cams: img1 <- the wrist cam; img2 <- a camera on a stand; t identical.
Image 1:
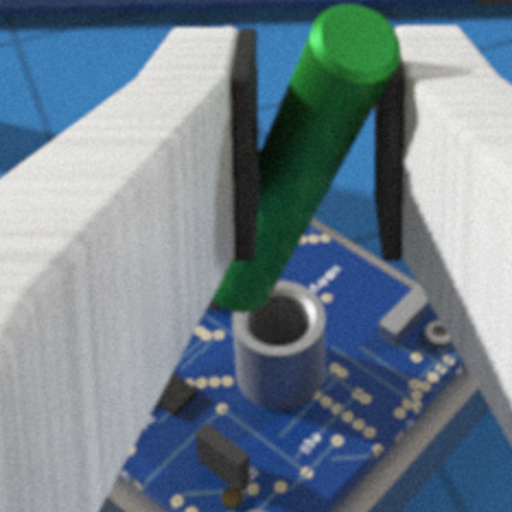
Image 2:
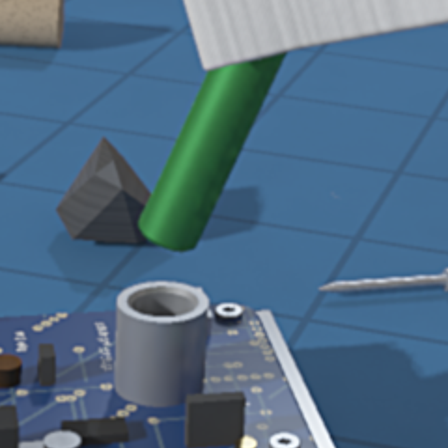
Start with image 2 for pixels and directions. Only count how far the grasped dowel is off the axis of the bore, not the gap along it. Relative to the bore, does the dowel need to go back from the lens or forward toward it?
Back from the lens, 6.8 mm.
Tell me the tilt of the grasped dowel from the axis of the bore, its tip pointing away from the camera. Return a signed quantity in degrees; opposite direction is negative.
0
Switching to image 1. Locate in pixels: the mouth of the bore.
[278, 317]
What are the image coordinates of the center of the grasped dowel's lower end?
[239, 284]
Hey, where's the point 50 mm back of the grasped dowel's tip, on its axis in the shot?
[325, 105]
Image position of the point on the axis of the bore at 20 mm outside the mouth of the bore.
[276, 227]
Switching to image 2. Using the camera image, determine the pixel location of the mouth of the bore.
[162, 301]
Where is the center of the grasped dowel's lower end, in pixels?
[165, 238]
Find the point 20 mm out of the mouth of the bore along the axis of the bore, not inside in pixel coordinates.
[167, 177]
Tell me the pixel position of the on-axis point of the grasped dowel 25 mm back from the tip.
[235, 88]
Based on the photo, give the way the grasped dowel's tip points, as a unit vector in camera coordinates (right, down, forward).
[-0.42, 0.88, 0.22]
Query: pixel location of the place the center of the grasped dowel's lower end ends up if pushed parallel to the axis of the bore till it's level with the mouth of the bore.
[162, 321]
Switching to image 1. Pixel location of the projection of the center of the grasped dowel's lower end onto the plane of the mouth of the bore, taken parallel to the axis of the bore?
[242, 341]
